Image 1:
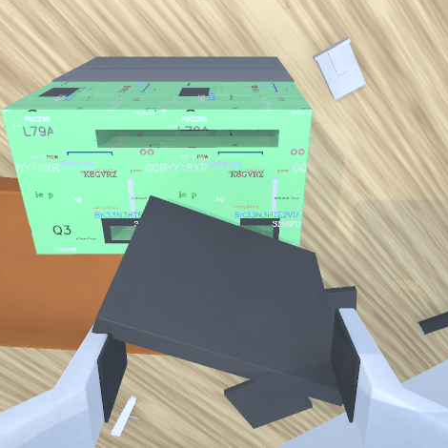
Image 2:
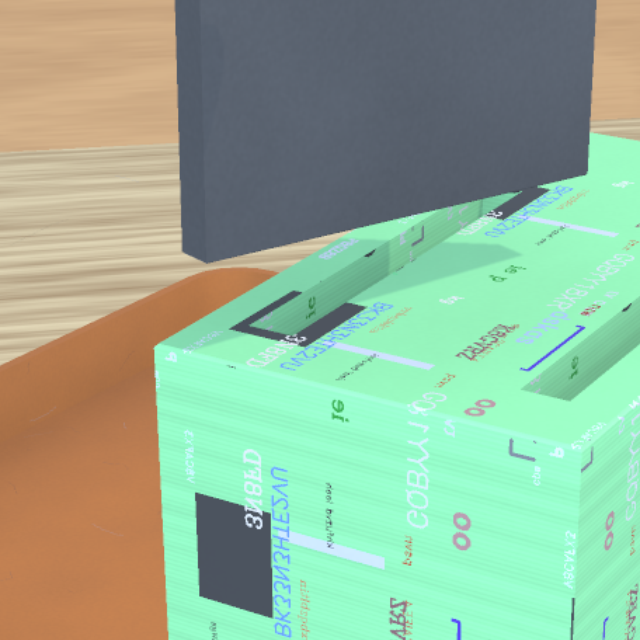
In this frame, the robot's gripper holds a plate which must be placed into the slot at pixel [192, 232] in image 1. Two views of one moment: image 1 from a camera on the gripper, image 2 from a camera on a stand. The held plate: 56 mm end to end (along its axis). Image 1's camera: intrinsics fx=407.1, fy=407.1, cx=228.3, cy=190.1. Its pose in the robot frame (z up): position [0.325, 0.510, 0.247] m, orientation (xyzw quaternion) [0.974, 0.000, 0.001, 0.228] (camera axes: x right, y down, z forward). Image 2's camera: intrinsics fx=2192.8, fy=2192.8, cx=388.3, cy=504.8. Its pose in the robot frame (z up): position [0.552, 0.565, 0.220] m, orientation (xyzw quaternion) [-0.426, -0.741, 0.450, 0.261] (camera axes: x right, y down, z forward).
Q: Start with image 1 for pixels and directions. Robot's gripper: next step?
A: Tilt the plate's tail end 2° to the right, pivoting on its leading end. Turn it 21° anticlockwise, as seen from its tail end. Shift the plate 15 mm to the left and 10 mm away from the viewer. Then push it straight in.

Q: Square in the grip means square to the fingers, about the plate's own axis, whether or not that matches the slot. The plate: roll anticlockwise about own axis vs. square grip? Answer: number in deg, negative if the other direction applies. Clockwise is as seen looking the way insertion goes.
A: -21
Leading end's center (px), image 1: (232, 230)
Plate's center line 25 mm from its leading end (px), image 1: (230, 276)
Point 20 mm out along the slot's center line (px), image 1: (187, 264)
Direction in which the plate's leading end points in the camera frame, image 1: [0.04, -0.46, 0.89]
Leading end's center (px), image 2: (396, 211)
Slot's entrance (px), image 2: (395, 253)
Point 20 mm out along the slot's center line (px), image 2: (396, 108)
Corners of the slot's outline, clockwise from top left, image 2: (248, 325), (483, 183), (522, 191), (292, 335)
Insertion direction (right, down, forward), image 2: [0.00, 0.89, 0.46]
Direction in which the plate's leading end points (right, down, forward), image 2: [-0.01, 0.91, 0.42]
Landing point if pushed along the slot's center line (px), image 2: (395, 303)
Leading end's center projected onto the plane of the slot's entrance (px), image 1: (232, 212)
